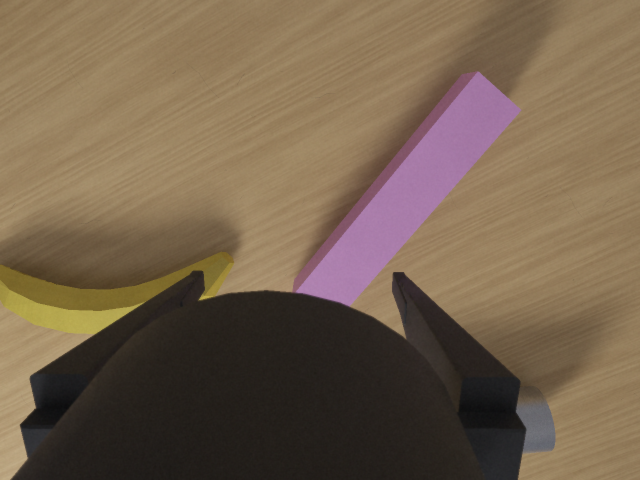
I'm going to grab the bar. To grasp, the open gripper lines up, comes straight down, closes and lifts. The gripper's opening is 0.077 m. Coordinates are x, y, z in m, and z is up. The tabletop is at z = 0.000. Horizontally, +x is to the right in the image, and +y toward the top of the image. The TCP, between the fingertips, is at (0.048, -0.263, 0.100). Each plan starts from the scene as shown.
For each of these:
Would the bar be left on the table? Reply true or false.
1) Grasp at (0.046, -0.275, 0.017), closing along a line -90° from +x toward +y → true
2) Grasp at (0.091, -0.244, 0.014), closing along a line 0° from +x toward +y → true
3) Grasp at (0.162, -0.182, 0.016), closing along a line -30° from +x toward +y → true
